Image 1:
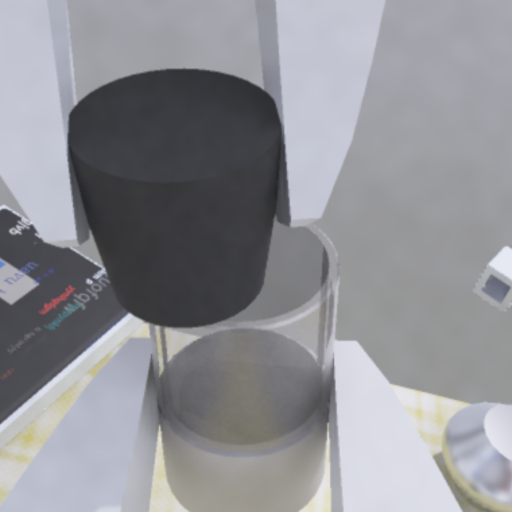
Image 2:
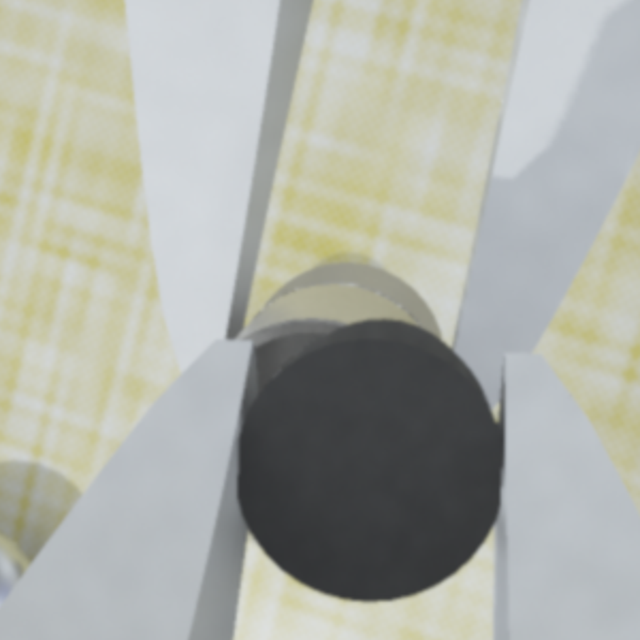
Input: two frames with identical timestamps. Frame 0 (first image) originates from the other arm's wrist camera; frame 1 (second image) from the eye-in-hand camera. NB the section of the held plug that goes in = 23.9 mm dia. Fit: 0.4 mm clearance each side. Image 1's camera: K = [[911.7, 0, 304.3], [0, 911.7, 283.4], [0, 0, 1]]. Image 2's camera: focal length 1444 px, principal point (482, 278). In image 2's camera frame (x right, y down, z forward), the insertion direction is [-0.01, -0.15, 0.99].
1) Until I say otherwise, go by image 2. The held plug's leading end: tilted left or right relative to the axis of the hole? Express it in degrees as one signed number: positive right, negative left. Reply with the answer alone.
-1
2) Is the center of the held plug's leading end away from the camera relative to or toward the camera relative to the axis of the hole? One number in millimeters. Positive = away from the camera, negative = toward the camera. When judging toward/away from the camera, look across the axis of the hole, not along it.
-6
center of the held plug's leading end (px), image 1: (188, 275)
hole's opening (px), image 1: (241, 261)
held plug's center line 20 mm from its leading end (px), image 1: (177, 149)
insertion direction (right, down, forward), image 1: [-0.03, 0.75, 0.66]
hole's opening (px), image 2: (312, 441)
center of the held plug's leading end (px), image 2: (382, 410)
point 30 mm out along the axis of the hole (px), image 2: (276, 527)
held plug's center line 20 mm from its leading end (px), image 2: (372, 460)
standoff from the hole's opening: 2 mm
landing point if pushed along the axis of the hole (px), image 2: (383, 406)
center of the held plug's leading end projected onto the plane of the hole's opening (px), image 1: (189, 286)
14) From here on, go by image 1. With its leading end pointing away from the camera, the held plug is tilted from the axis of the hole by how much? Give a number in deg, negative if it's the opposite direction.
0
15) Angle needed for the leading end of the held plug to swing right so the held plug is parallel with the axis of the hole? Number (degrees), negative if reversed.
-1
